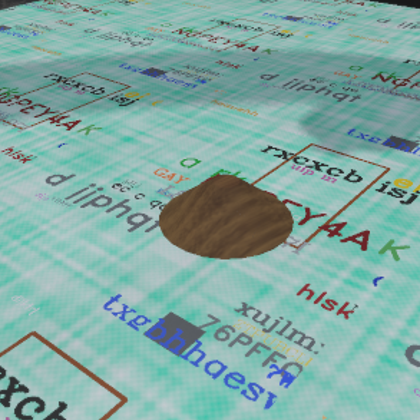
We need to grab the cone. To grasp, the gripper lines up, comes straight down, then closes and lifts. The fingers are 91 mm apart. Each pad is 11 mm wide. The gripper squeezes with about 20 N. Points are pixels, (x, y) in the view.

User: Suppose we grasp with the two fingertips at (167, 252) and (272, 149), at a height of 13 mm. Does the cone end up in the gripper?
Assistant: No
